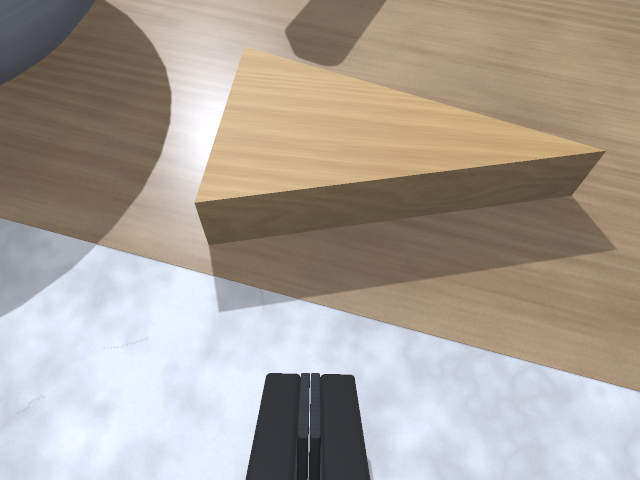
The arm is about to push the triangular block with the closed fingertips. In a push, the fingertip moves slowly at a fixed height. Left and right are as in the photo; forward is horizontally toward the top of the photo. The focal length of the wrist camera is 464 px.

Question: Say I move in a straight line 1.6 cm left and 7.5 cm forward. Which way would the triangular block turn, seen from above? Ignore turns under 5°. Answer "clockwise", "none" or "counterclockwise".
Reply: clockwise

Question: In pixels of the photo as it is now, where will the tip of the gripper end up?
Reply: (262, 162)

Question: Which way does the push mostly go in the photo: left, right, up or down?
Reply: up

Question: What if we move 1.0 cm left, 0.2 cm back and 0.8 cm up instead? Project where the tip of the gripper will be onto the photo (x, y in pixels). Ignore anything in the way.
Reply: (265, 399)

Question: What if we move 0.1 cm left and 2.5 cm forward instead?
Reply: (306, 302)

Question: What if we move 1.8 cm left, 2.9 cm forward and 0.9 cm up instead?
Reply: (239, 273)

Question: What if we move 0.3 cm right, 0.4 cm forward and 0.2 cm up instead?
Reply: (324, 379)

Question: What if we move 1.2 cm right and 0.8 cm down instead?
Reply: (355, 407)
